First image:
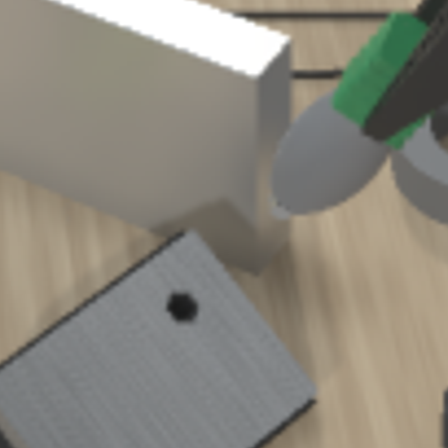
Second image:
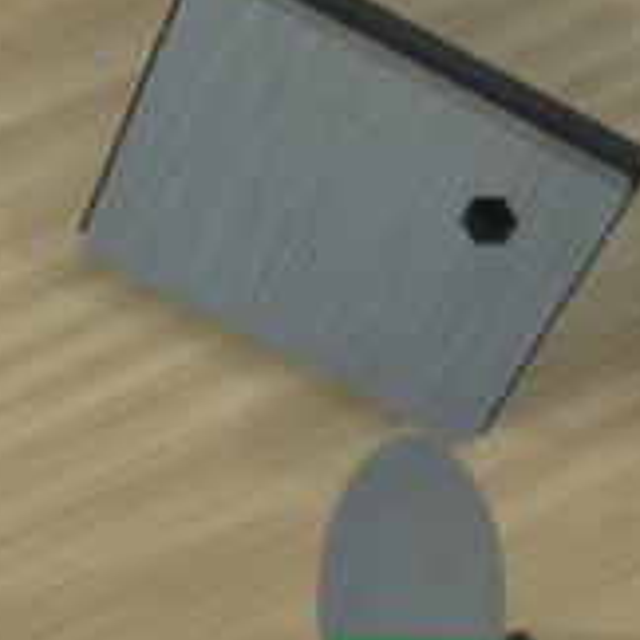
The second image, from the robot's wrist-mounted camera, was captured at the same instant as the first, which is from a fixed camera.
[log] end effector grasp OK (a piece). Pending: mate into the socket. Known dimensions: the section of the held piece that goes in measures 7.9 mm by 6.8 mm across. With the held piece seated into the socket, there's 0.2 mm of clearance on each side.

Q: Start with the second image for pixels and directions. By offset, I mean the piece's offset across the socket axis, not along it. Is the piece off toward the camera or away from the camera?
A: toward the camera

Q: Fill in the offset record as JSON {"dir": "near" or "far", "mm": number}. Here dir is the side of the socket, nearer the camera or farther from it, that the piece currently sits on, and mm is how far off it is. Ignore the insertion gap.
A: {"dir": "near", "mm": 1.9}

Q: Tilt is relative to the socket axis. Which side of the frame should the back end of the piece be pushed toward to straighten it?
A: Left

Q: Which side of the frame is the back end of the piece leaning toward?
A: Right

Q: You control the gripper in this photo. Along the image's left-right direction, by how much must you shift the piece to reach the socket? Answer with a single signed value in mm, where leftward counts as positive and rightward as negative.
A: -1.3 mm

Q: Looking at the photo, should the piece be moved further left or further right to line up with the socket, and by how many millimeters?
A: Further right, 1.3 mm

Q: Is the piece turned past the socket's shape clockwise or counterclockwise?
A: counterclockwise
